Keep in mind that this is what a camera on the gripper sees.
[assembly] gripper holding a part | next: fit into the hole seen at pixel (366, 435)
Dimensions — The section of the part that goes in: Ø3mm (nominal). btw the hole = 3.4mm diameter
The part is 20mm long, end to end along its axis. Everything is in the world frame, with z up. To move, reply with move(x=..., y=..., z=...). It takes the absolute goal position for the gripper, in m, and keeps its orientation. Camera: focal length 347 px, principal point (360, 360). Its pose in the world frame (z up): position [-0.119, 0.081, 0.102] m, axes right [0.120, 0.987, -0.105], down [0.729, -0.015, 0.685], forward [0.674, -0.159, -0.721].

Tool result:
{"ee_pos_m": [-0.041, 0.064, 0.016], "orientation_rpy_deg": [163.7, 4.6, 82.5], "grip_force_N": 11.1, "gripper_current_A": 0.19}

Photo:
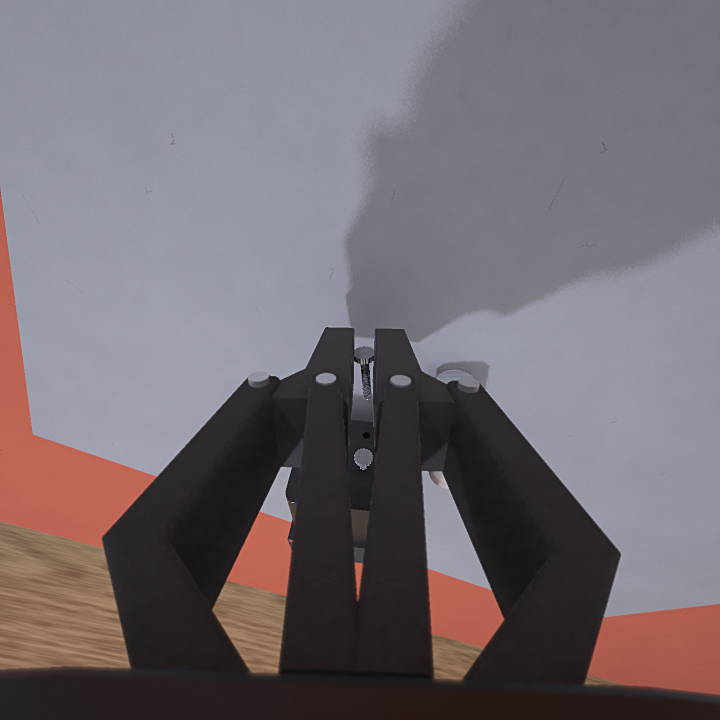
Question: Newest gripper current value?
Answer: 0.19 A

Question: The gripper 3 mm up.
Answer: move(x=-0.041, y=0.064, z=0.019)

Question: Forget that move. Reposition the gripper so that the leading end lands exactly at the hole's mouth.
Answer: move(x=-0.009, y=0.060, z=0.010)
